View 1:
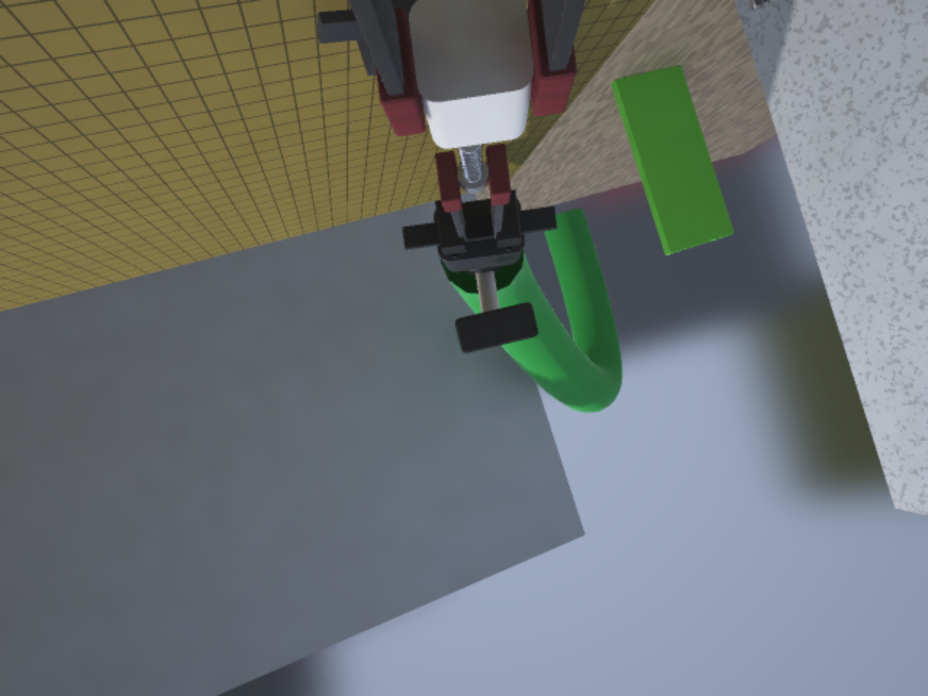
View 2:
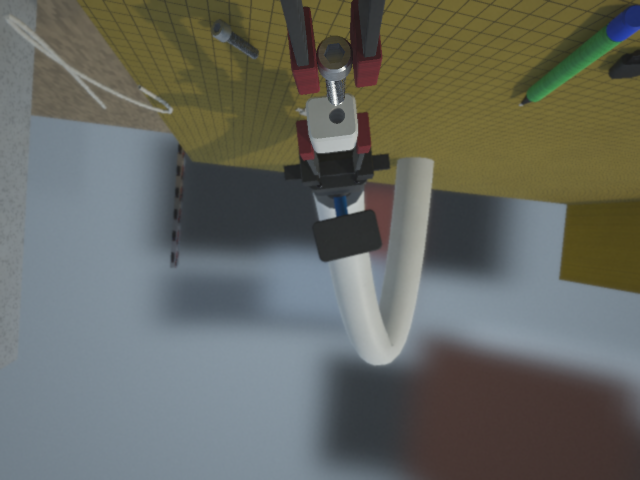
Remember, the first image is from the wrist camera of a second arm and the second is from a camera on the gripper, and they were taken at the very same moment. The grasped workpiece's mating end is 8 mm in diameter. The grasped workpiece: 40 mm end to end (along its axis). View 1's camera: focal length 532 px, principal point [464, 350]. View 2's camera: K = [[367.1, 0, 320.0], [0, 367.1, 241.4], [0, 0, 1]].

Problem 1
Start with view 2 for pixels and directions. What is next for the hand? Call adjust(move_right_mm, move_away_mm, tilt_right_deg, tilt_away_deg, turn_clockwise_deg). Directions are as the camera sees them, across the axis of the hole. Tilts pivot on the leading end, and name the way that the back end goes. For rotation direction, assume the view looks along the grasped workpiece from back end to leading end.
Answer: adjust(-0.1, 0.1, 0, 0, 0)
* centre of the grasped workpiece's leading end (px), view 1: [469, 141]
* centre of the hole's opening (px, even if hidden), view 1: [465, 104]
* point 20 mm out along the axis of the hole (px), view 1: [468, 132]
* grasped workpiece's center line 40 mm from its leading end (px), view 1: [473, 178]
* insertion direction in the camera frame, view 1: [-0.05, 0.02, -1.00]
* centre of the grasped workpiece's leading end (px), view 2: [336, 96]
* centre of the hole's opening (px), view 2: [336, 115]
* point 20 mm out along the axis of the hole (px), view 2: [336, 102]
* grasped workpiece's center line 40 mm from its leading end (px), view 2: [334, 53]
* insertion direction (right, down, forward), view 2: [0.06, -0.04, 1.00]
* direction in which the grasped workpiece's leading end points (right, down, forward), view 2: [0.06, -0.04, 1.00]
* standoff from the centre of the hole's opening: 27.3 mm
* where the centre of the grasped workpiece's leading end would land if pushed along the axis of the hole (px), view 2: [337, 115]
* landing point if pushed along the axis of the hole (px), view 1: [465, 104]
